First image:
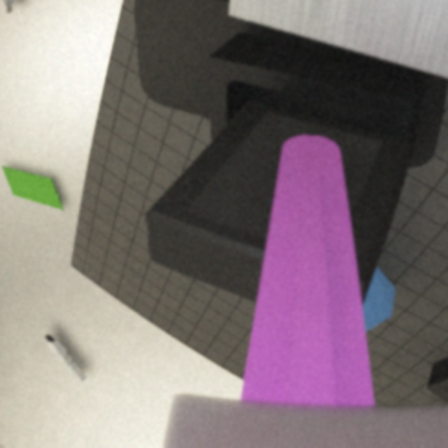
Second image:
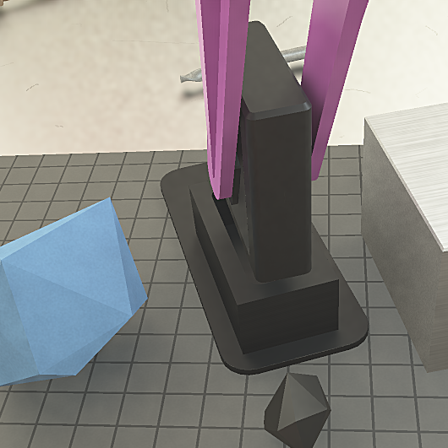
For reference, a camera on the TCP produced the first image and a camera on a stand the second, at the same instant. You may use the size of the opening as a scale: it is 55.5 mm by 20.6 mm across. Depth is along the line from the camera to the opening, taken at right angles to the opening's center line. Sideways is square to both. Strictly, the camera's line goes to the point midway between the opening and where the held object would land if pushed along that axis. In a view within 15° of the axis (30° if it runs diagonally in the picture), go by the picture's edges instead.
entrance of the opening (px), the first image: [303, 124]
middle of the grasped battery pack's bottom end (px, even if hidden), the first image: [325, 142]
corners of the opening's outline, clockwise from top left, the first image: [225, 78], [392, 115], [383, 170], [226, 130]
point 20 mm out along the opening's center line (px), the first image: [279, 158]
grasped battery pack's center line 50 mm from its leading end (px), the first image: [261, 250]
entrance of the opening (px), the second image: [257, 228]
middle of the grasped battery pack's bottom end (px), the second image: [264, 229]
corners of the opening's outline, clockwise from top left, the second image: [209, 191], [262, 178], [312, 271], [251, 286]
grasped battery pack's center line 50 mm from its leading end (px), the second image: [256, 93]
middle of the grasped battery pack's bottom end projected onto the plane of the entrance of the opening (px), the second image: [265, 245]
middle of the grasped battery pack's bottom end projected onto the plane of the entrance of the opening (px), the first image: [332, 131]
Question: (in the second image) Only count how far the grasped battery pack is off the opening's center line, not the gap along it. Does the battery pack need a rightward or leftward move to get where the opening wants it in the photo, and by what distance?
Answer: Leftward, 2.2 mm
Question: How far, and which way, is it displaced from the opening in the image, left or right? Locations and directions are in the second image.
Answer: 2.2 mm right
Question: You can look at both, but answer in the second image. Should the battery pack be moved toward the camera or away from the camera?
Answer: away from the camera
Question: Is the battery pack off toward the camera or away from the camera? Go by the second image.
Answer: toward the camera
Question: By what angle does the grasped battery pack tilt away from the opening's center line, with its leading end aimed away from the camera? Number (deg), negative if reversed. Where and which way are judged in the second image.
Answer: 1
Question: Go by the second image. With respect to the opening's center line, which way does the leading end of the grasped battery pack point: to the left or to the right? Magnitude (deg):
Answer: left, 1°
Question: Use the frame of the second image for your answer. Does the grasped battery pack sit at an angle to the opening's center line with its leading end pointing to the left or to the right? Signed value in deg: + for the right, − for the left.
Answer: -1
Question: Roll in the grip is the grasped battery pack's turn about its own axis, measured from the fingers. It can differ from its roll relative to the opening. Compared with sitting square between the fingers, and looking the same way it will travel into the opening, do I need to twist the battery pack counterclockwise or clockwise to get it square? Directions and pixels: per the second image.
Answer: counterclockwise
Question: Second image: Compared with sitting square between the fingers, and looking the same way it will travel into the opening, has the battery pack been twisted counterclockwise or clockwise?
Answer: clockwise
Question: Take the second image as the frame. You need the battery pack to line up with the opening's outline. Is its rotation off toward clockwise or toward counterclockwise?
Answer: It's off toward clockwise.
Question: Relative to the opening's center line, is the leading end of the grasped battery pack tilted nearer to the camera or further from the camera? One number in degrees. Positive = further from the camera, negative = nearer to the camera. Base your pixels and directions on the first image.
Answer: 1
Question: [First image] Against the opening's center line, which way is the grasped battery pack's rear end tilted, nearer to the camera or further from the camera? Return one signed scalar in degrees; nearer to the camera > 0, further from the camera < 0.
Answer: 1
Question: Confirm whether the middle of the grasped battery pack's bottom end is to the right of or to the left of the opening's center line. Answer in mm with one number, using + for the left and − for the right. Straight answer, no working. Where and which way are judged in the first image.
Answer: -8.8
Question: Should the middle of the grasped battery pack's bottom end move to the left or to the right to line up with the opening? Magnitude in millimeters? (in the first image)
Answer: left, 8.8 mm
